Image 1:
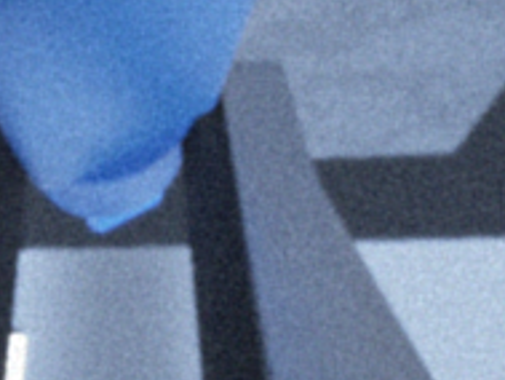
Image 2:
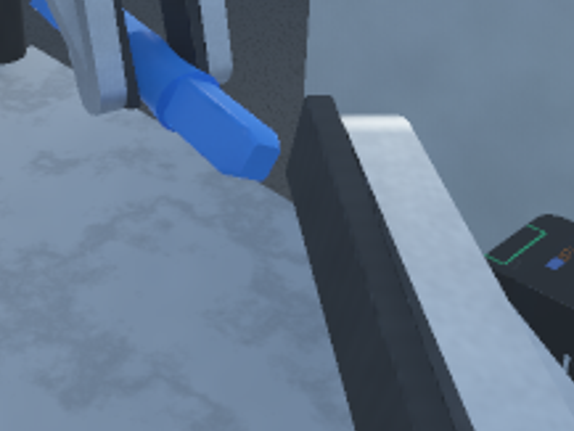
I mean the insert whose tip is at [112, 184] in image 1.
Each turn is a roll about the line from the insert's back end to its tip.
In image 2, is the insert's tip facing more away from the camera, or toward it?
toward
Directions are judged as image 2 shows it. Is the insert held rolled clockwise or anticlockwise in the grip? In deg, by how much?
clockwise, 27 degrees
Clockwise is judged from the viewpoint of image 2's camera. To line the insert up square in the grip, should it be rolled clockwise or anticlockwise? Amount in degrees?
anticlockwise, 27 degrees
